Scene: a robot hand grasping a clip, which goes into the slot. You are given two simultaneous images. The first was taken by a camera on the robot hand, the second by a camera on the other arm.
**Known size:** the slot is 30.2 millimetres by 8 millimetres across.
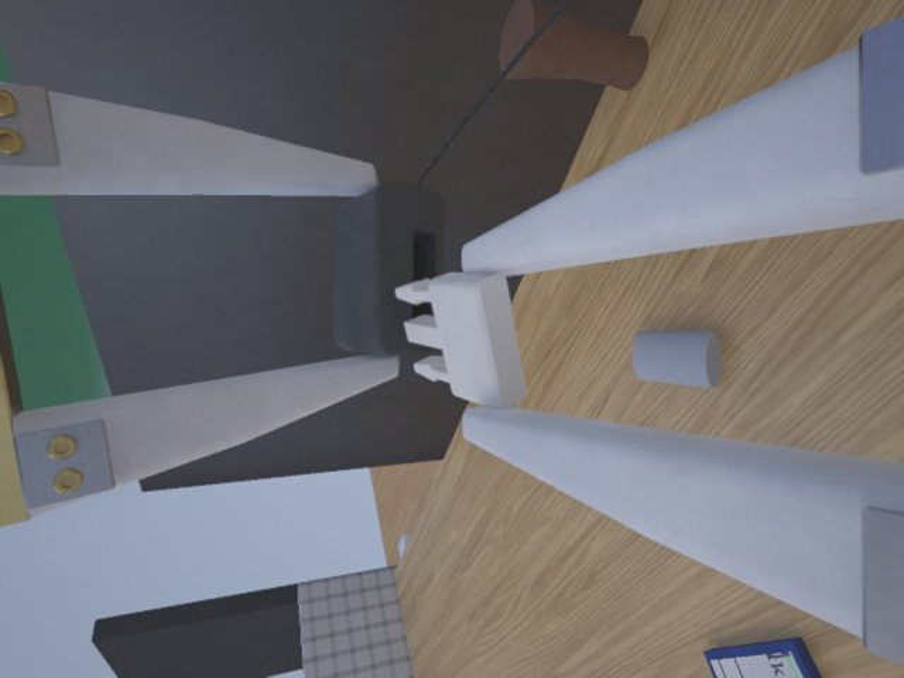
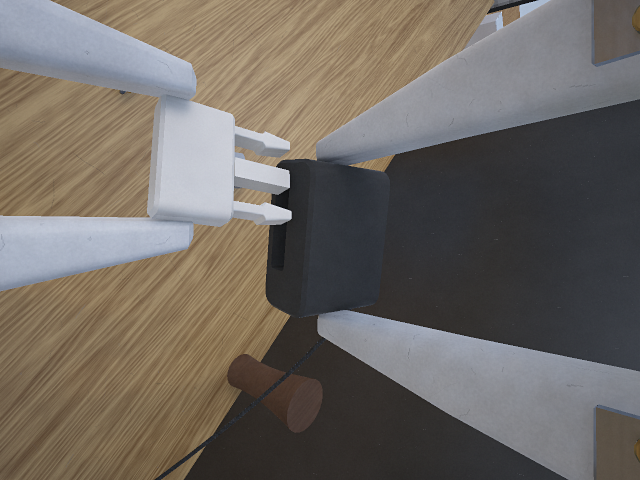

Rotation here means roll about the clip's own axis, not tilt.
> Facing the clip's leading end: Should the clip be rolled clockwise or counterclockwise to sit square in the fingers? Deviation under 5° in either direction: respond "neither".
Counterclockwise
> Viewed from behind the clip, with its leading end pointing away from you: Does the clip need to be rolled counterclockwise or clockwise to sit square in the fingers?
Clockwise
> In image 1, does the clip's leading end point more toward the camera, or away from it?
Away
